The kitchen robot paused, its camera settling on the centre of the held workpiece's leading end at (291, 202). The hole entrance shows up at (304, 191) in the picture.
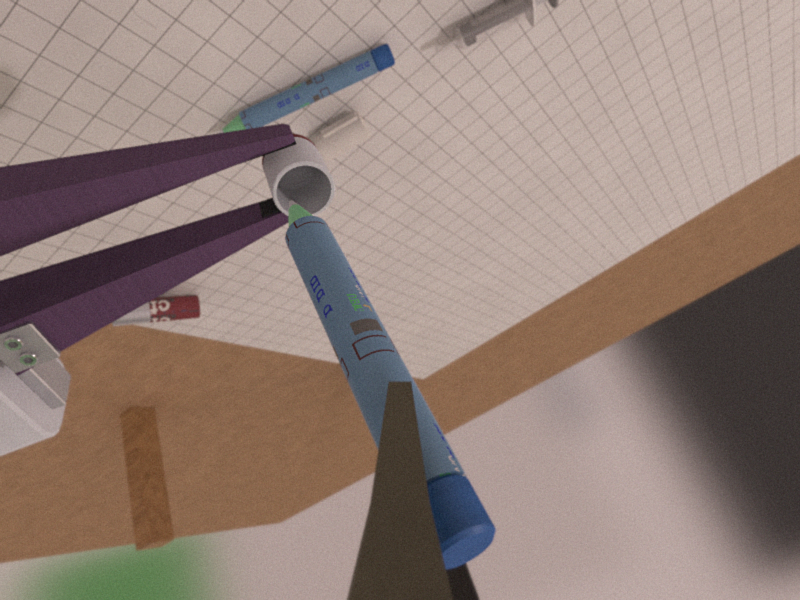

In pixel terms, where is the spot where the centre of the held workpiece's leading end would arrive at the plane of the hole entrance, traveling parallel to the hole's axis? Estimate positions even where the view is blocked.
(287, 193)
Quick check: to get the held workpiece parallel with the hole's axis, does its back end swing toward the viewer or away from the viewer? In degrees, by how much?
5° toward
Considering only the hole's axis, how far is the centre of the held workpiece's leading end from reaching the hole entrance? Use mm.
6.1 mm
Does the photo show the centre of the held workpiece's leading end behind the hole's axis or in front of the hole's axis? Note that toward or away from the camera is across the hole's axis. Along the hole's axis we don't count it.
In front
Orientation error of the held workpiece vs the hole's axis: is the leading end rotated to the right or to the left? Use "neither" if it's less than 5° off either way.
neither
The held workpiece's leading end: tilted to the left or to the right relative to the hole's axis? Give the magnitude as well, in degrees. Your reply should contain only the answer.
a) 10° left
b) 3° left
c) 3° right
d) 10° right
b
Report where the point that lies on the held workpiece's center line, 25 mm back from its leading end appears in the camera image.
(312, 245)
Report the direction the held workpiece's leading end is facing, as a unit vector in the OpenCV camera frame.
[-0.39, -0.63, 0.67]
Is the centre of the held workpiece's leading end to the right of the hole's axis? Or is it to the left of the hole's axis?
Left
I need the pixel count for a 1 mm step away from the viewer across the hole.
2.7
